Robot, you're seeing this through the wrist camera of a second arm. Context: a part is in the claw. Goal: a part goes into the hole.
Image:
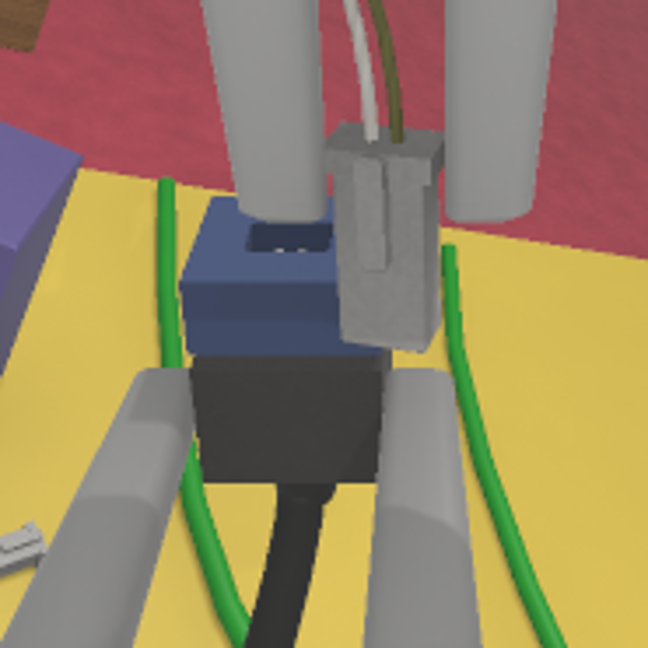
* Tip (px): (391, 334)
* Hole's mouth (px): (289, 236)
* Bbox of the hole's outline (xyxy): [242, 221, 335, 252]
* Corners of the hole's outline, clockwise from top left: (252, 221), (335, 221), (329, 252), (242, 252)
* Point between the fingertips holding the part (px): (386, 208)
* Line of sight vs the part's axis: 56°
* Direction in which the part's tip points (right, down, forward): [0.01, 0.93, 0.37]
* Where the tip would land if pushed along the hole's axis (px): (391, 337)
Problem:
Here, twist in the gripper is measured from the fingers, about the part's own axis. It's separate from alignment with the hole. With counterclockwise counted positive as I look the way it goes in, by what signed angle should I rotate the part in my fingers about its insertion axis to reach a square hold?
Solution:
16°
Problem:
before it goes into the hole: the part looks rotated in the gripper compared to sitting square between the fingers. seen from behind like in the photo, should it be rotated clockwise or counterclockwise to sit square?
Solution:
counterclockwise
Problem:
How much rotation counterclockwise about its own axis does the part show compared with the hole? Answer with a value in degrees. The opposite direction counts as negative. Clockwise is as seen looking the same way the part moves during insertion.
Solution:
-15
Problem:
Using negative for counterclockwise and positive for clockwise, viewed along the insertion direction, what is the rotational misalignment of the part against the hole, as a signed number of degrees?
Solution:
+15°
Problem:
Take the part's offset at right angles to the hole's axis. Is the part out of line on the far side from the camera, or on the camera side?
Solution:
On the camera side, 16 mm.
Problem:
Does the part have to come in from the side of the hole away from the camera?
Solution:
No
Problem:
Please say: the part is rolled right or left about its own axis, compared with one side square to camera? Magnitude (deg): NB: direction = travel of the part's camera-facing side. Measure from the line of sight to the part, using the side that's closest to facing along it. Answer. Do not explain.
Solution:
Left, 20°
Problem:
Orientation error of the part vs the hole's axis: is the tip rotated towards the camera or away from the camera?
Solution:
Towards
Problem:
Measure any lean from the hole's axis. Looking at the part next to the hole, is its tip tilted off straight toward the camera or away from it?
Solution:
Its tip is tilted off toward the camera.
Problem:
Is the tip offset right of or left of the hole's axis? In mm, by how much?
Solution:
Right, 8 mm
